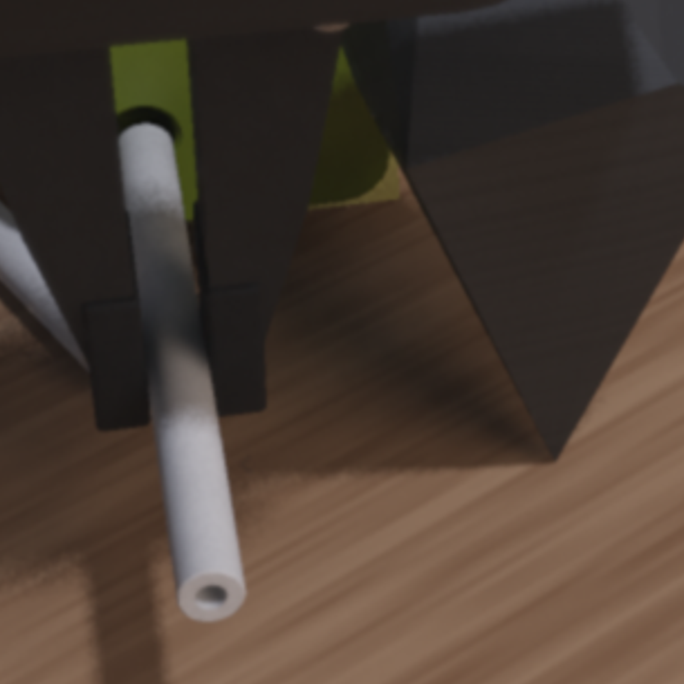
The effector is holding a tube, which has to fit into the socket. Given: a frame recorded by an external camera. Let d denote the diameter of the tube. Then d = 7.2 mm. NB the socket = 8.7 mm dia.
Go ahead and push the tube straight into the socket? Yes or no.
Yes. It's lined up and straight, so slide it straight in.
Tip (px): (144, 148)
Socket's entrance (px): (142, 137)
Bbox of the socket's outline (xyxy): [108, 109, 176, 165]
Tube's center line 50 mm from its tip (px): (178, 379)
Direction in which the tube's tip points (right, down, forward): [-0.27, -0.55, 0.79]
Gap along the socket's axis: 2 mm
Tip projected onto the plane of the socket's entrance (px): (142, 137)
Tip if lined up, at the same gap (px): (144, 148)
